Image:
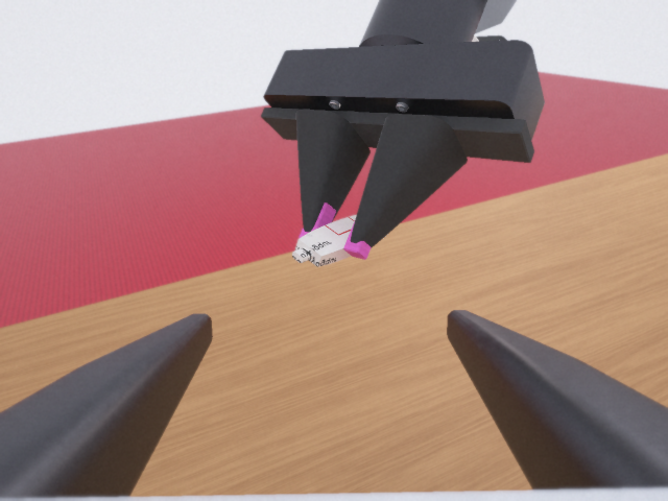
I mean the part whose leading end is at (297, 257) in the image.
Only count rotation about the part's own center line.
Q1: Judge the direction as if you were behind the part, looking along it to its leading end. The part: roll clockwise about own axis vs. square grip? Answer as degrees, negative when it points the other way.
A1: -21.8
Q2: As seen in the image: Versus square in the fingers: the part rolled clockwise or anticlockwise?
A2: clockwise
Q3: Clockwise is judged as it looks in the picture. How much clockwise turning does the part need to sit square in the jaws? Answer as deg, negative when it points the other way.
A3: -21.8
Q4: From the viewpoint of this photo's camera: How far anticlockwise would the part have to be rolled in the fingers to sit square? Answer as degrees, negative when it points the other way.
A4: 21.8
